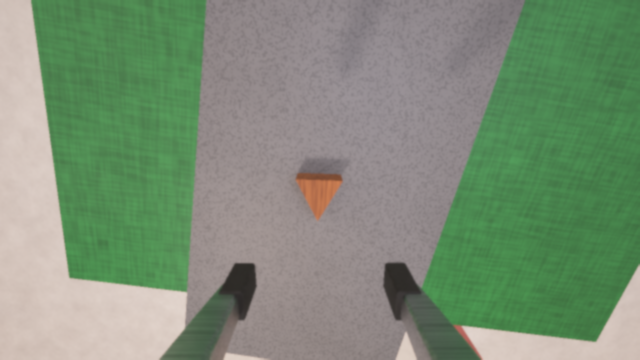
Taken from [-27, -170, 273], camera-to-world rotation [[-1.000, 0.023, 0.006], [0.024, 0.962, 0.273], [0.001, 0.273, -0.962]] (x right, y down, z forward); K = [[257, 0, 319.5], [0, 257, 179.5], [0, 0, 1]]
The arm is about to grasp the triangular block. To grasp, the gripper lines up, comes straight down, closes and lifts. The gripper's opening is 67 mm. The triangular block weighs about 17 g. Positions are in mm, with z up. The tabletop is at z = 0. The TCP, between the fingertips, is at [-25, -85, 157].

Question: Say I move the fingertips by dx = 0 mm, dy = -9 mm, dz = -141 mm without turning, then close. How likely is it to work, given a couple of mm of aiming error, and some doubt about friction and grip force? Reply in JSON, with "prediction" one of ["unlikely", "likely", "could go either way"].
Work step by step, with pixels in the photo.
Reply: Open fingertips: [287, 182] and [351, 182]
Their height above the table: 16 mm
Way in: clear.
The fingers overlap it by 10 mm from their tips.
Width at the pads: 46 mm
Once gripped, the pads press on it about 15° from head-on.
Weight: about 17 g
Center of mass: [318, 190], 11 mm horizontally from the middle of where it's gripped
The pads can hold that.
Answer: {"prediction": "likely"}

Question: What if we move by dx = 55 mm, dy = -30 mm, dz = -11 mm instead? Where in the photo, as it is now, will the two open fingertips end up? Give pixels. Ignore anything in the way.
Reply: [152, 216] and [277, 216]

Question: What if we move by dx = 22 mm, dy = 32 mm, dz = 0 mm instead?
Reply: [221, 325] and [341, 325]

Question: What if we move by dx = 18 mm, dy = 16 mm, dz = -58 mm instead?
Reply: [252, 245] and [340, 244]
